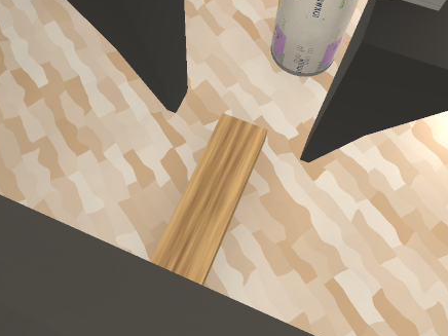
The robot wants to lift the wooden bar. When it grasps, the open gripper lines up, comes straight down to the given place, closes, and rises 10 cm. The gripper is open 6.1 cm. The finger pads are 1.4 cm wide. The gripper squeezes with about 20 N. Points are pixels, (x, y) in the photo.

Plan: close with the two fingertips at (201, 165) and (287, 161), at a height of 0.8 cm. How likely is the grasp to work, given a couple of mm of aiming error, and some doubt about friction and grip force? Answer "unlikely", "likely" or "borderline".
unlikely
